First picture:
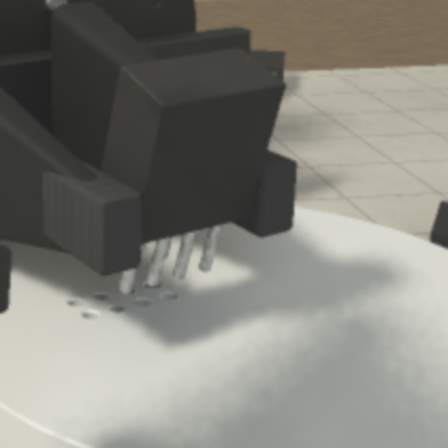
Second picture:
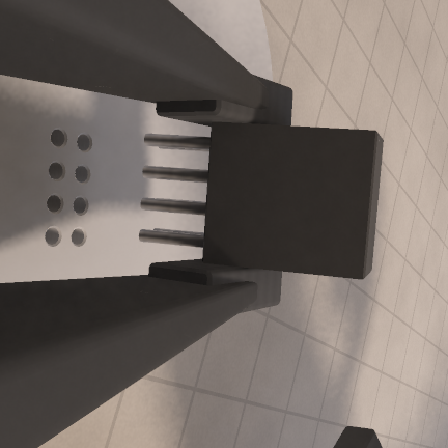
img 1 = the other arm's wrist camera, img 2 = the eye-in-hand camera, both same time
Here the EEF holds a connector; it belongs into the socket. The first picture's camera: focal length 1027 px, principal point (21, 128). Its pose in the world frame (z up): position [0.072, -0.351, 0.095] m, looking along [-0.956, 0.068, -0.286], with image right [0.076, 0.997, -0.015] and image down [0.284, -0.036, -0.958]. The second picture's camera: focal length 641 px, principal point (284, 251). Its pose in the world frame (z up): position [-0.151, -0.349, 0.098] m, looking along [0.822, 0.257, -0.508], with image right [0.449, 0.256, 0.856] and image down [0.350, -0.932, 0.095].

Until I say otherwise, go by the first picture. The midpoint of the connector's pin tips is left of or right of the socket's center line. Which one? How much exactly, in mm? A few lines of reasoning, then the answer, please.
Tip at (157, 268), socket at (122, 298)
Gap along the axis ≈ 9.0 mm
Pushed straight in, it lands at (156, 318)
Its miss has a component of 34.3 px right
Scale that way ≈ 6.0 px/mm
Offset = 34.3 / 6.0 = 5.7 mm
=> Right, 5.7 mm
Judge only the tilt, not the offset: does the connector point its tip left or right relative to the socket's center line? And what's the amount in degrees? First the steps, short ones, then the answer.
Tip at (157, 268)
30 mm back along its center line: (194, 112)
If it were straight, that would be at (161, 88)
The difference has a component of 31.9 px right
At about 6.75 px/mm, that's 31.9 / 6.75 = 4.7 mm
Its rear end leans asin(4.7 / 30) = 9° that way, so its tip points left
=> Left, 9 degrees
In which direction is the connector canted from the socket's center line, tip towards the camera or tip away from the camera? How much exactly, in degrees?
Away, 15 degrees
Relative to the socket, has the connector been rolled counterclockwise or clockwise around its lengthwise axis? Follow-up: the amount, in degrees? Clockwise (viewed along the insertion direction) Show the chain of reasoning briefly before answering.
Across its tip, its midline runs from (113, 280) to (199, 257)
Matched to the socket, that would run from (112, 278) to (200, 258)
So it's rolled about 2° counterclockwise
=> Counterclockwise, 2 degrees
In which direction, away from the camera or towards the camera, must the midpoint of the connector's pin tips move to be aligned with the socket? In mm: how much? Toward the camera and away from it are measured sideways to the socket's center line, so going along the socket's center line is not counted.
Away, 6.9 mm
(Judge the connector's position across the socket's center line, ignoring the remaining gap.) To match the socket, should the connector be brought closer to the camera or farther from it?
Farther
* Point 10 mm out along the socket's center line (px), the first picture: (123, 244)
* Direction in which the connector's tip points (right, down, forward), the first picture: [-0.11, 0.83, 0.54]
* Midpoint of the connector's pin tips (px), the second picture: (151, 188)
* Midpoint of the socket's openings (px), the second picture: (69, 188)
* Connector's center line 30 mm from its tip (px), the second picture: (332, 202)
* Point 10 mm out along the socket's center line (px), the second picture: (114, 191)
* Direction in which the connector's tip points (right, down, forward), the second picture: [-0.97, -0.09, 0.22]
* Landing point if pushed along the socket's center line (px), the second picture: (111, 185)
